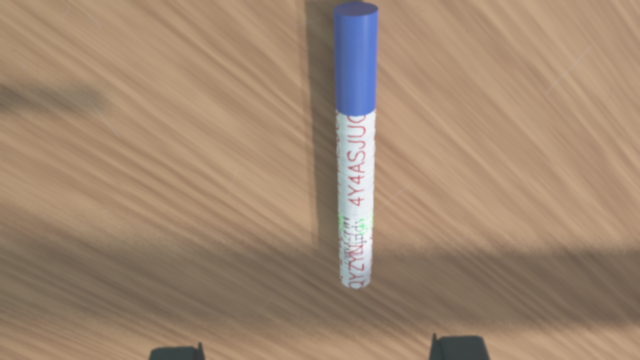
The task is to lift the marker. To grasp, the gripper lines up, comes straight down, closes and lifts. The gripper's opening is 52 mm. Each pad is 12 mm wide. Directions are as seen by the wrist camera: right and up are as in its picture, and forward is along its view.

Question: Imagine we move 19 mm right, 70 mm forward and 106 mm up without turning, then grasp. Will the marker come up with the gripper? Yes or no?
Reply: Yes

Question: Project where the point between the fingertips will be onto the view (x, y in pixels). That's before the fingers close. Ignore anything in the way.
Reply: (369, 0)

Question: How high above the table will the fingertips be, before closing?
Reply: 3 mm
